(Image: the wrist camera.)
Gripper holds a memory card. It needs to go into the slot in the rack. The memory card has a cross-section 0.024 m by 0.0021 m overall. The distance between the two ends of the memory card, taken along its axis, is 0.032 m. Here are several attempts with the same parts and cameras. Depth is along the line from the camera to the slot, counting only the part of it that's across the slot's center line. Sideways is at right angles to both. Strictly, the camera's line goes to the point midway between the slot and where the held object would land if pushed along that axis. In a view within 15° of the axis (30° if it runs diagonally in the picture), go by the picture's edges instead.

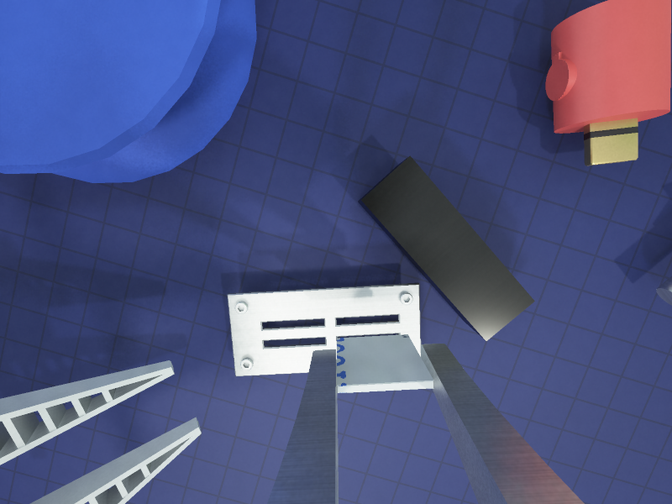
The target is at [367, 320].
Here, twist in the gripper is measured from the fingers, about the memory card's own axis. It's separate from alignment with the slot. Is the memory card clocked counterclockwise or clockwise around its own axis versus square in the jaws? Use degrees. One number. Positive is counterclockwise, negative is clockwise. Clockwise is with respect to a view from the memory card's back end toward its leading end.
0
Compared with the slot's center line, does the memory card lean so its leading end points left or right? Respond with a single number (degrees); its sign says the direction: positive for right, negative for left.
0
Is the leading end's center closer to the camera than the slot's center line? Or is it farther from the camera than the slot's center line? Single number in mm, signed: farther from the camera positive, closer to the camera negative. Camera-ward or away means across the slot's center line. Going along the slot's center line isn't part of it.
0.0
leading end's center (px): [372, 338]
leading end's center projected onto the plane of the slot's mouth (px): [367, 320]

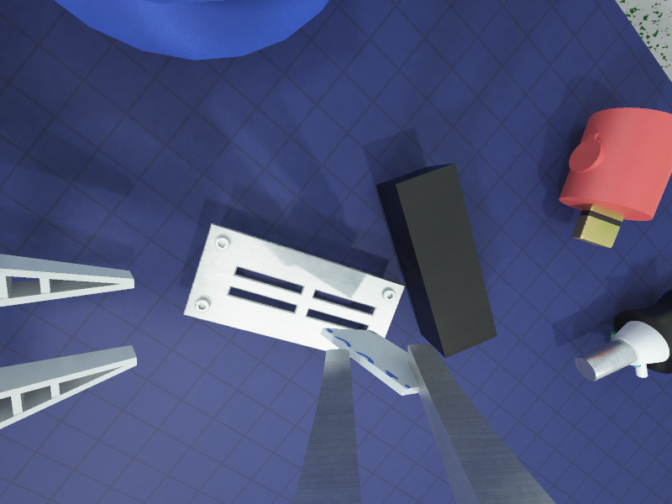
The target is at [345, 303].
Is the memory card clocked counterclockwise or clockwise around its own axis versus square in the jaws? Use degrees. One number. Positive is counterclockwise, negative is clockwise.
-30
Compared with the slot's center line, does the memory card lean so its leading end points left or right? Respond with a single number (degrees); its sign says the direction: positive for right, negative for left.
-21
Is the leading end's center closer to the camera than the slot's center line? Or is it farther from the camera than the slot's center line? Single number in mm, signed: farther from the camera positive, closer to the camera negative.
+0.9
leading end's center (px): [347, 331]
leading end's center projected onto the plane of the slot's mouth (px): [336, 310]

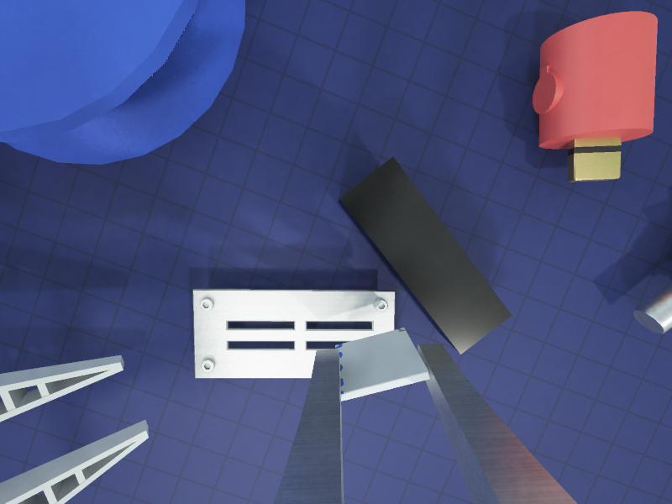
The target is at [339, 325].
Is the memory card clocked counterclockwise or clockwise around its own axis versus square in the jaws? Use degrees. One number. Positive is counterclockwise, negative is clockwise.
+12
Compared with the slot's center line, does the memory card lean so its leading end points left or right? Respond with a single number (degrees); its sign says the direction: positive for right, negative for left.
+2
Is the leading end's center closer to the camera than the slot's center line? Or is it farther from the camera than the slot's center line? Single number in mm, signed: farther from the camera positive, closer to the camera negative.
+2.8
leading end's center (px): [370, 339]
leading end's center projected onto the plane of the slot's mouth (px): [365, 326]

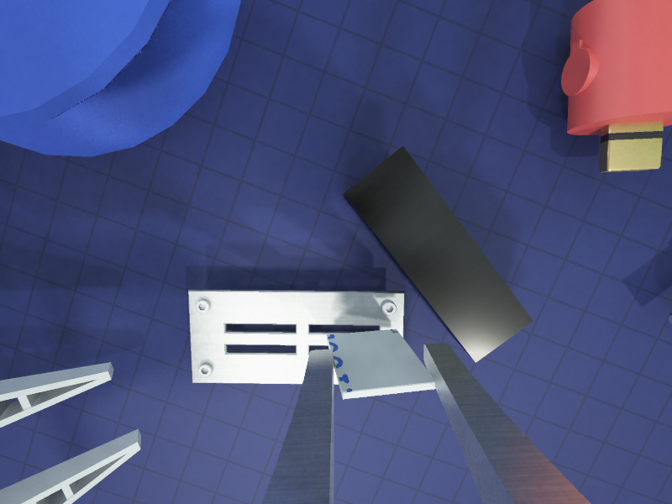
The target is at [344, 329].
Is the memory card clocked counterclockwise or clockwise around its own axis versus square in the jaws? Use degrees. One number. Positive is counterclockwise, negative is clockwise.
-2
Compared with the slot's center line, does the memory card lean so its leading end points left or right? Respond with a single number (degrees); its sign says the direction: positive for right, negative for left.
-8
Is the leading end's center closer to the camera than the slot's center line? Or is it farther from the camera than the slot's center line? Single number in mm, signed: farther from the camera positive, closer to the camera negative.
+0.8
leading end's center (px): [361, 334]
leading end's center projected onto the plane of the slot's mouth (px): [361, 329]

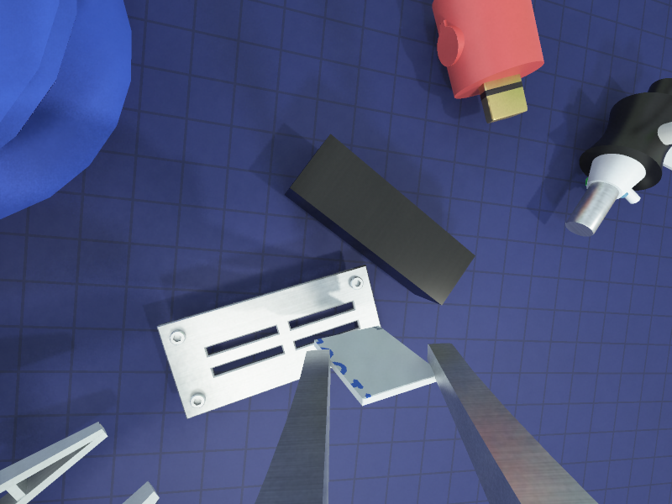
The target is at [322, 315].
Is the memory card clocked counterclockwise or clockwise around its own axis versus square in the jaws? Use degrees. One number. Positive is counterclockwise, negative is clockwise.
-3
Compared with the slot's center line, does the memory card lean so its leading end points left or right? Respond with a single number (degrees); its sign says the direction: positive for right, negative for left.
-12
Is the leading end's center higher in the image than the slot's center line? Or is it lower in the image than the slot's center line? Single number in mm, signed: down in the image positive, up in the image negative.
+3.5
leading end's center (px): [347, 335]
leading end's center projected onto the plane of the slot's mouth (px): [337, 323]

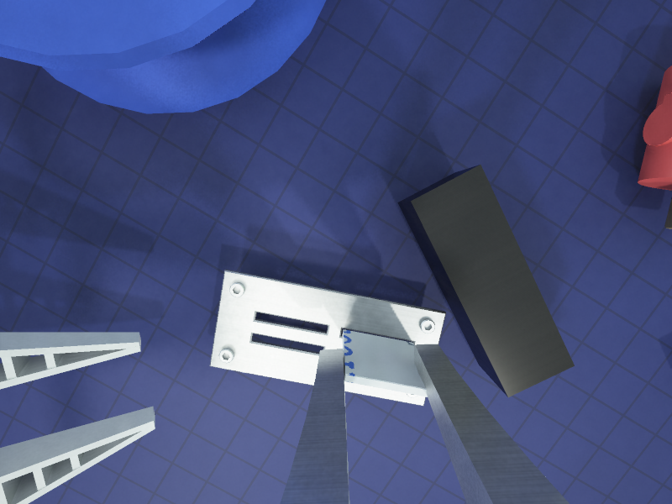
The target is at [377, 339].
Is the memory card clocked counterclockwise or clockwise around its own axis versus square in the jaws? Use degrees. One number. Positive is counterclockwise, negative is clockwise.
-14
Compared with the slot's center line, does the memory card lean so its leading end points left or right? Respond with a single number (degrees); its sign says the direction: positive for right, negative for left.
0
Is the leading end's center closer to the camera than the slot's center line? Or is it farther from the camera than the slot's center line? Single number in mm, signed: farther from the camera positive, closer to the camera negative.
-0.3
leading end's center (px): [377, 338]
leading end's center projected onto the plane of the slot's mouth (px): [377, 338]

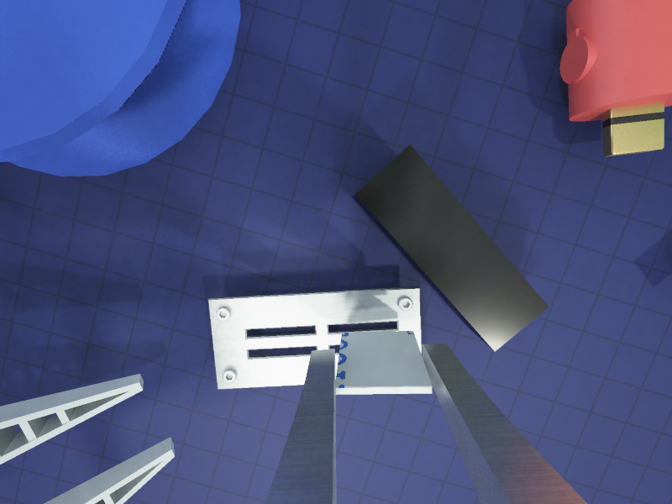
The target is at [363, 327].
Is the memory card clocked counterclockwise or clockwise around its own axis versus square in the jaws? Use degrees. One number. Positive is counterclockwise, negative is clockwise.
0
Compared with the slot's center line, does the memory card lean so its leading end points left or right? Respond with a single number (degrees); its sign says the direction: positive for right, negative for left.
+5
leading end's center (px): [377, 334]
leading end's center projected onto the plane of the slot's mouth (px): [375, 327]

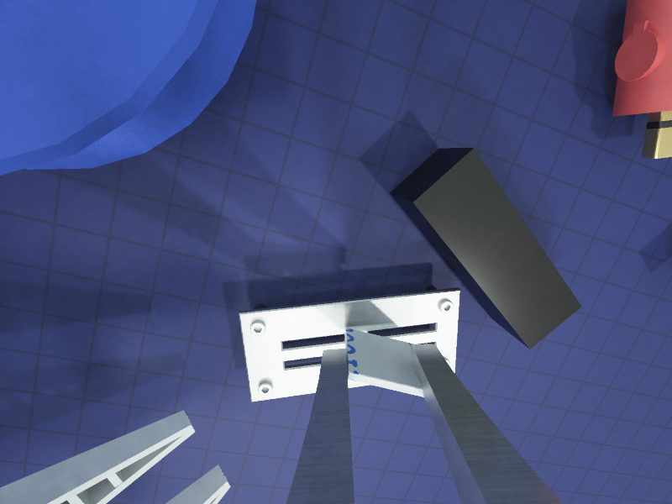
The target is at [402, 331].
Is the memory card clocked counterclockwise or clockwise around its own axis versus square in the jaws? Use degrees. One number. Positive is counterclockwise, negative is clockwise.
-17
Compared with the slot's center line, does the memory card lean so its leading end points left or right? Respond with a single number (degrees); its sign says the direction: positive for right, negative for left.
+3
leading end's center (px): [379, 338]
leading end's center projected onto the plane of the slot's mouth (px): [377, 333]
